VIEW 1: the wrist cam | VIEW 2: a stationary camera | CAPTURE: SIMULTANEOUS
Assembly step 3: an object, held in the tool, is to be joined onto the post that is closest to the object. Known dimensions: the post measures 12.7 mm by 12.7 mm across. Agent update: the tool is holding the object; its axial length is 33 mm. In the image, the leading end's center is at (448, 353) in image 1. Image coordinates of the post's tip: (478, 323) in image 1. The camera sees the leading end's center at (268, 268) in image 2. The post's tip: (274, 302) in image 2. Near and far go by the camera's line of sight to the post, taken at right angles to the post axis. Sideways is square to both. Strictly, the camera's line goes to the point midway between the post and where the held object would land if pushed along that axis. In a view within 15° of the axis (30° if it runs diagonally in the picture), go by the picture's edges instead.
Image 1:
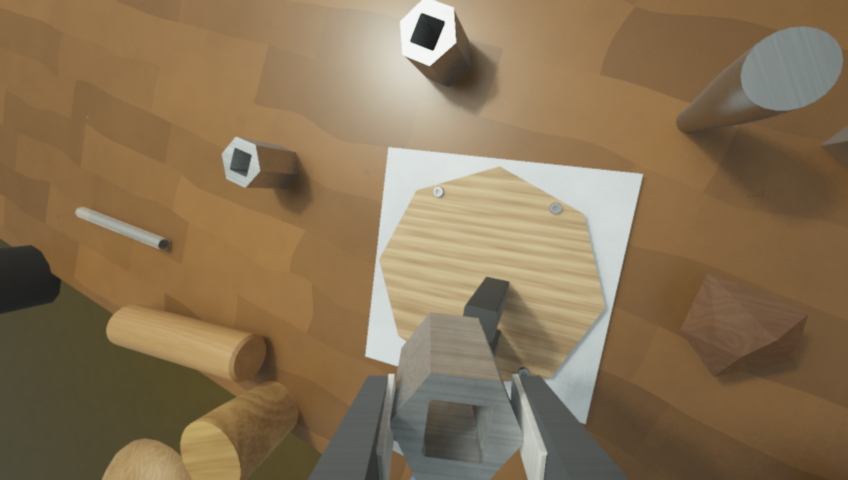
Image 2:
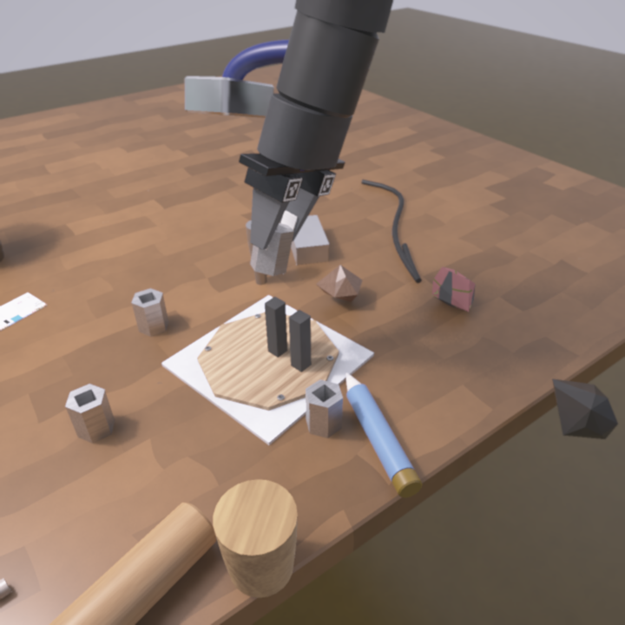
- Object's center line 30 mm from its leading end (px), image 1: (455, 421)
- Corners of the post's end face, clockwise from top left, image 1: (464, 304), (497, 311), (492, 343), (459, 334)
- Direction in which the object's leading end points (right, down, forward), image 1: [0.02, -0.16, 0.99]
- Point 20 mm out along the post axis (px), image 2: (273, 282)
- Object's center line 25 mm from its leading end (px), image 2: (273, 237)
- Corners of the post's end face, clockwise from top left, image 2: (263, 303), (274, 296), (286, 302), (275, 309)
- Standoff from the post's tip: 33.4 mm
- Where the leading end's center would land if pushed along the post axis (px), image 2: (270, 303)
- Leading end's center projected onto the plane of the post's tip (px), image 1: (470, 317)
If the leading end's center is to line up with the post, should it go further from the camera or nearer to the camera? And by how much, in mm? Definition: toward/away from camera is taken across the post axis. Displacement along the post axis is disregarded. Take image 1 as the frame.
Further, 0.5 mm
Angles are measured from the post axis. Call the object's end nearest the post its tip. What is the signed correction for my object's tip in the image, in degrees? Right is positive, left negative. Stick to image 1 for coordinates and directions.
17.1°
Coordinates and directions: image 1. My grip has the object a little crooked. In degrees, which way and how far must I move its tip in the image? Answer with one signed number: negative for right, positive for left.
-17.1°
